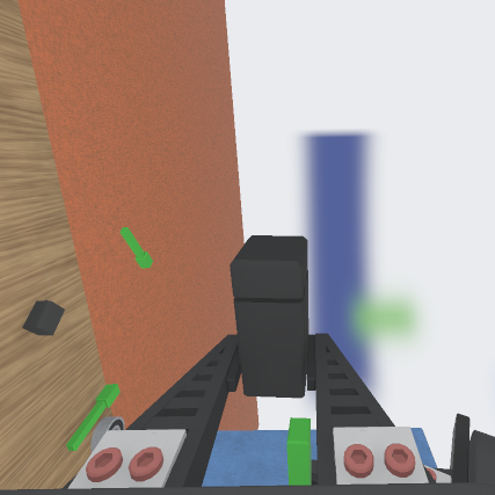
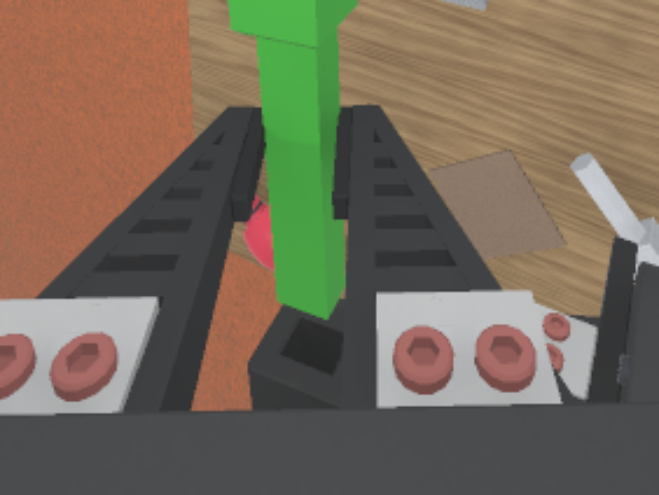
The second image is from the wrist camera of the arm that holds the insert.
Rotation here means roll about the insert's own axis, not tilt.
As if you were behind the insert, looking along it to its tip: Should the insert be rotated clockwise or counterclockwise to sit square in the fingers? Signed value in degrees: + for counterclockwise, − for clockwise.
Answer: 23
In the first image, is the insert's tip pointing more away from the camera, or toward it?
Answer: Toward
